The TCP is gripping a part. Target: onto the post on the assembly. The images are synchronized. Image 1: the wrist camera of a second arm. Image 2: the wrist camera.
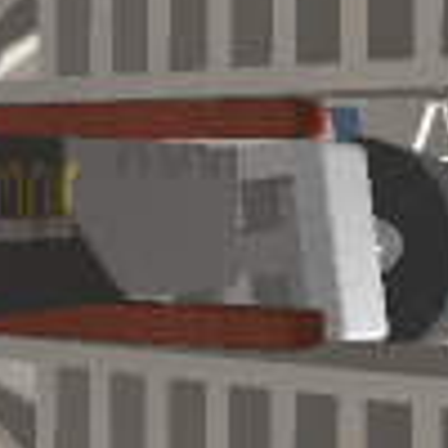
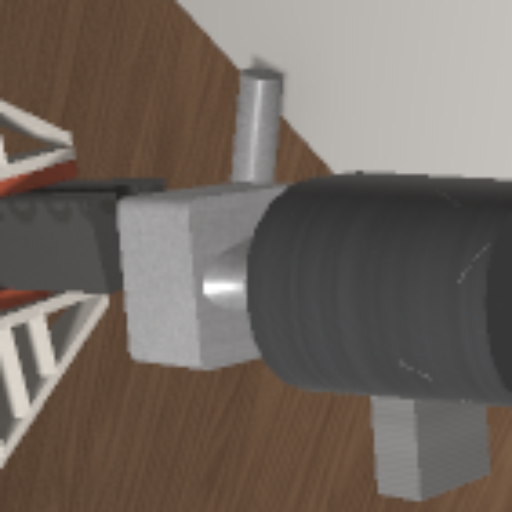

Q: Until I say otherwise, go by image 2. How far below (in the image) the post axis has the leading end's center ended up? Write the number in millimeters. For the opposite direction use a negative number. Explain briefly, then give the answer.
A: Leading end at (188, 268), post at (136, 235)
Gap along the axis ≈ 9.9 mm
Pushed straight on, it lands at (132, 266)
Its miss has a component of 32.0 px toward the bottom of the picture
Scale that way ≈ 8.74 px/mm
Offset = 32.0 / 8.74 = 3.7 mm
So: 3.7
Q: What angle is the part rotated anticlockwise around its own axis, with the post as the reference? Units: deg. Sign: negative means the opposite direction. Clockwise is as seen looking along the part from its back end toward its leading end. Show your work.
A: Across its leading end, its midline runs from (181, 189) to (194, 347)
Matched to the post, that would run from (172, 191) to (203, 344)
So it's rolled about 8° clockwise
So: -8
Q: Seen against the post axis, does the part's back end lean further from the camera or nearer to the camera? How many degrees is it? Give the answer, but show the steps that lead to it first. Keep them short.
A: If it were straight, the part would be seen about 39° from end-on
It's seen about 39° from end-on
Its back end leans 39 - 39 = 0°
So: 0°
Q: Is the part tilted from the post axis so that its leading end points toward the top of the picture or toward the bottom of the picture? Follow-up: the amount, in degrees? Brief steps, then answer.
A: Leading end at (188, 268)
30 mm back along its center line: (386, 282)
If it were straight, that would be at (384, 275)
The difference has a component of 7.0 px toward the bottom of the picture
At about 10.2 px/mm, that's 7.0 / 10.2 = 0.7 mm
Its back end leans asin(0.7 / 30) = 1° that way, so its leading end points toward the top of the picture
So: 1° up
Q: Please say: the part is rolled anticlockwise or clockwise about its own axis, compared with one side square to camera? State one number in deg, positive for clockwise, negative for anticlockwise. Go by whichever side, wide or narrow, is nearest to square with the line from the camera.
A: -12
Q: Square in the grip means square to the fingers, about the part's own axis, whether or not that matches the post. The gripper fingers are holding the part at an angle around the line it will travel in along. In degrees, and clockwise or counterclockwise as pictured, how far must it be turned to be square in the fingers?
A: 9 degrees, clockwise
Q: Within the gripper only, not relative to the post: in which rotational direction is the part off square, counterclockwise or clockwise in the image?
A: Counterclockwise
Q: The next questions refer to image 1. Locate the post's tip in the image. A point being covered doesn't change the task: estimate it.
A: (171, 214)
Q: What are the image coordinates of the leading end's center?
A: (233, 253)
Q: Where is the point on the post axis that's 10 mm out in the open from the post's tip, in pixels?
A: (217, 213)
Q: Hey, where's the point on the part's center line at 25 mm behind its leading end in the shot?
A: (325, 251)
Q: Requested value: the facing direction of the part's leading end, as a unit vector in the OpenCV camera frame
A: [-0.47, -0.03, -0.88]
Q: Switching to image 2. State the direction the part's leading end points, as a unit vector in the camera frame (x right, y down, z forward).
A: [-0.80, -0.03, 0.60]
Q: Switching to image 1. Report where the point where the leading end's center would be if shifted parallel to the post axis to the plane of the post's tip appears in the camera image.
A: (189, 257)
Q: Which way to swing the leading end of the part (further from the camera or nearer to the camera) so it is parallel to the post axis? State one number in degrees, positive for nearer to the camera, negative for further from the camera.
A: 0
